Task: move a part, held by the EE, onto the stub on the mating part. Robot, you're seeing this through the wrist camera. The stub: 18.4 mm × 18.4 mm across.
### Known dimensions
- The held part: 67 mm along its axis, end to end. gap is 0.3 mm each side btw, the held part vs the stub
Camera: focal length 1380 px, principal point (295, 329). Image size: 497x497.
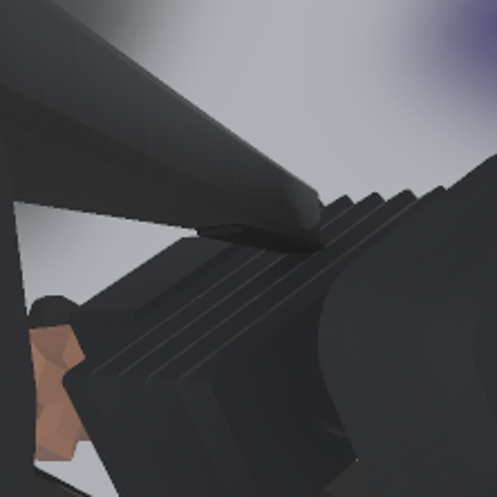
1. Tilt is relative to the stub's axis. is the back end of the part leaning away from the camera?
no

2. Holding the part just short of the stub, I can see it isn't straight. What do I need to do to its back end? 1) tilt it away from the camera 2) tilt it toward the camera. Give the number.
1

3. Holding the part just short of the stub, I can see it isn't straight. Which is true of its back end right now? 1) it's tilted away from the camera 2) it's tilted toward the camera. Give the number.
2

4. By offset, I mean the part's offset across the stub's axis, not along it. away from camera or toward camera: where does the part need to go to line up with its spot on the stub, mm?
toward camera, 2.8 mm

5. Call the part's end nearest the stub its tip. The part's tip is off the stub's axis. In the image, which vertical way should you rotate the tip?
Down

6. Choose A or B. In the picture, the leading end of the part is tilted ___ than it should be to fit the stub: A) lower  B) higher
B

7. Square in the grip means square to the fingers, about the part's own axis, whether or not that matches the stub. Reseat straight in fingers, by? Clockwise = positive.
+29.5°

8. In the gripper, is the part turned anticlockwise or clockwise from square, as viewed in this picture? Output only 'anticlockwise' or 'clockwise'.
anticlockwise

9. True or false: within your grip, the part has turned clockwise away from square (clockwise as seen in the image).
False

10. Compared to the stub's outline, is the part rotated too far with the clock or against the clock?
with

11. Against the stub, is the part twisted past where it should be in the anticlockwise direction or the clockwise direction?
clockwise

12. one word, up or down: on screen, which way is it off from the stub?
up

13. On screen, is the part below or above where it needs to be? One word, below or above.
above

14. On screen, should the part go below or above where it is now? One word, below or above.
below
